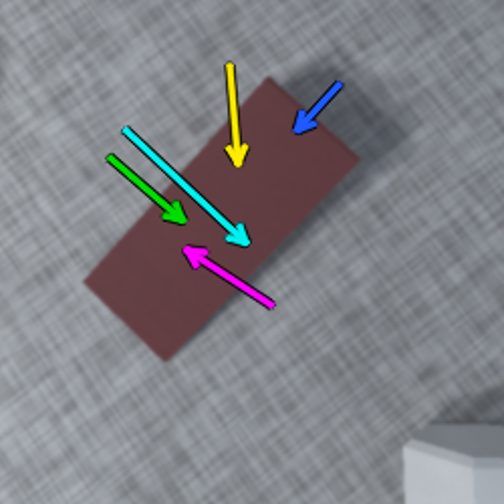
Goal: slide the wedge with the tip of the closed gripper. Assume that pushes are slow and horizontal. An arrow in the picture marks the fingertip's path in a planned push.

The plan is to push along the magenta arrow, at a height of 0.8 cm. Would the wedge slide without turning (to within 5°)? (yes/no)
no

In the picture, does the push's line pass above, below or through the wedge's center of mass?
Below it

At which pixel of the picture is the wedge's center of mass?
(240, 195)

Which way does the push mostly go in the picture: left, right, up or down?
left

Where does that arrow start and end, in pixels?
From (271, 304) to (187, 250)
